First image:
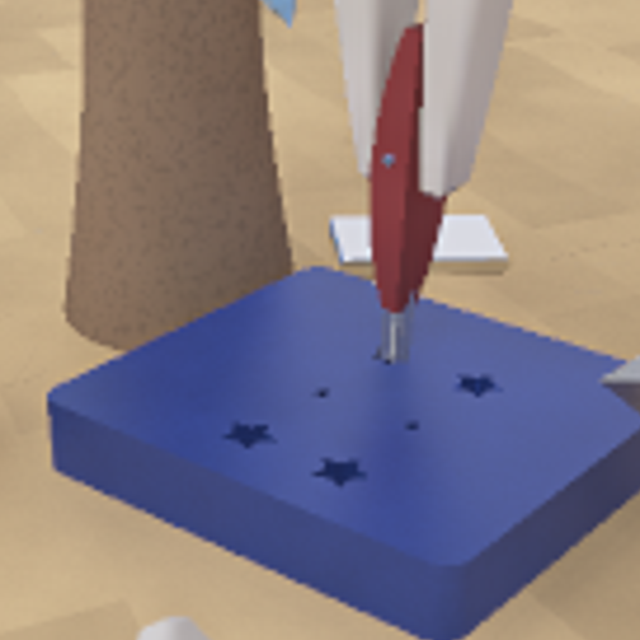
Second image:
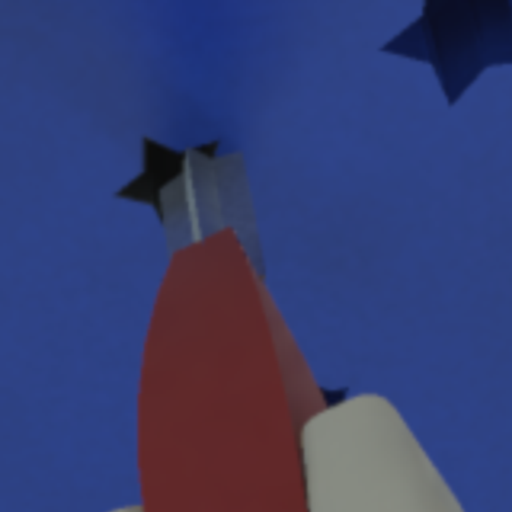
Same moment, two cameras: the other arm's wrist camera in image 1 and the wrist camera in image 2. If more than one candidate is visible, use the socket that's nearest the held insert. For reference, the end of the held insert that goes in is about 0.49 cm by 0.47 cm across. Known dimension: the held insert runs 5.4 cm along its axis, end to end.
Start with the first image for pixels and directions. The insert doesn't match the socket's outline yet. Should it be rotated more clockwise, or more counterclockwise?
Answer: It should be rotated more counterclockwise.
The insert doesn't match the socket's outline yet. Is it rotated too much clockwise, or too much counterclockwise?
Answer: It's rotated too much clockwise.
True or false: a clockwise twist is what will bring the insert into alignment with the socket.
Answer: False
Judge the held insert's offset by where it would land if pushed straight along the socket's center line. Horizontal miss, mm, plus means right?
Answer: 0.9 mm
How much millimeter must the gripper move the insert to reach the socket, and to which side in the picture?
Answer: 0.9 mm to the left
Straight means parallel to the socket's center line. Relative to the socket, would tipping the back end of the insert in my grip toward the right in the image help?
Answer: No
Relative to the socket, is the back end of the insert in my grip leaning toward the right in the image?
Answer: Yes
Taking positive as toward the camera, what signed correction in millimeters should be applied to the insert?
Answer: -1.4 mm
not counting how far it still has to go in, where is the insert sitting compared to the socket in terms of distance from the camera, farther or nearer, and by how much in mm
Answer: nearer, 1.4 mm
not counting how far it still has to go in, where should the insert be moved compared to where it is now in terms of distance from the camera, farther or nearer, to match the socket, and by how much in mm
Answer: farther, 1.4 mm
